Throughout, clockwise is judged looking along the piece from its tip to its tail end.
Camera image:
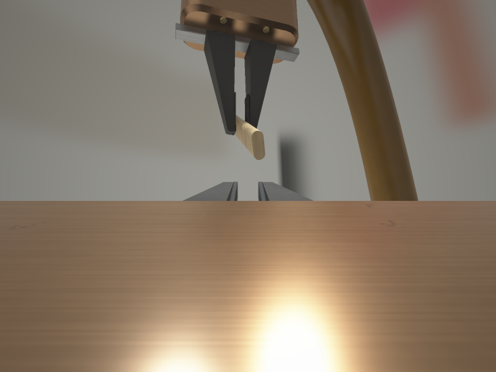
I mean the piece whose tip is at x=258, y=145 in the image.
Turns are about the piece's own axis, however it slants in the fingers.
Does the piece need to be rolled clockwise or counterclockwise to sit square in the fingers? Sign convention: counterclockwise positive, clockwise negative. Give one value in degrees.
-15
